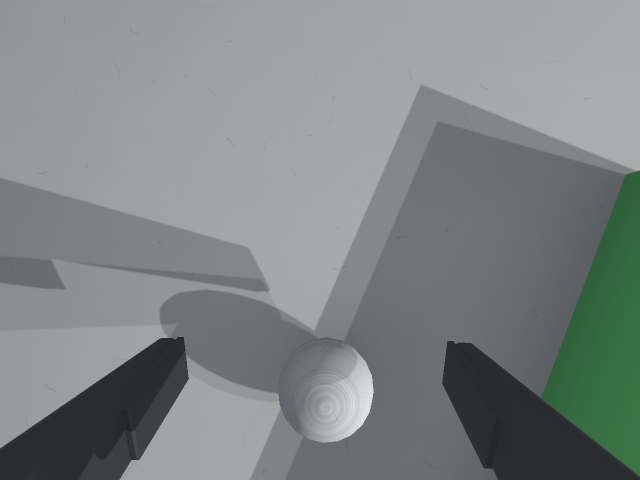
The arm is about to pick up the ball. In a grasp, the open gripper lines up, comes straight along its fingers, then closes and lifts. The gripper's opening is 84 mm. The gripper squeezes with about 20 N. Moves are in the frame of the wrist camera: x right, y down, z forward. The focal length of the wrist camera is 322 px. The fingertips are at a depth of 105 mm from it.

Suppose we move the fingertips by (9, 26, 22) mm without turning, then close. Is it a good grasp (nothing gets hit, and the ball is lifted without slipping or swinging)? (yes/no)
yes

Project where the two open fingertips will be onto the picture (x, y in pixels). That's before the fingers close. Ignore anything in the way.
(232, 402) and (445, 406)

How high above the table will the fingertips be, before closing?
15 mm

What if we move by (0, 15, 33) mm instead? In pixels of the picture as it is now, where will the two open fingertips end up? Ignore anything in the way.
(218, 364) and (414, 367)

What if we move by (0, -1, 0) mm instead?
(187, 355) and (443, 359)

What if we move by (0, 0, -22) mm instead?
(152, 388) and (476, 394)

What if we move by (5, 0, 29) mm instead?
(226, 332) and (428, 335)

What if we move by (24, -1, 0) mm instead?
(259, 355) and (517, 359)

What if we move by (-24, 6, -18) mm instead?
(69, 403) and (379, 410)
